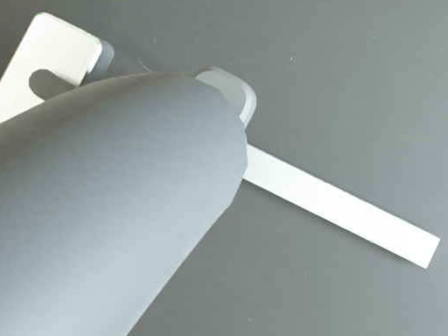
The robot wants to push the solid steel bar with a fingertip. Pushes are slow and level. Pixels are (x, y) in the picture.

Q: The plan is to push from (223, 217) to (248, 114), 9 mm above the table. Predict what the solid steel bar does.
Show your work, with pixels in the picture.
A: In the picture, it goes mostly up.
The center of mass is at (335, 204).
The push's line passes left of the center of mass.
Pushing up, left of the center of mass, turns it clockwise.
Answer: It slides, and turns clockwise by about 25° (seen from above).
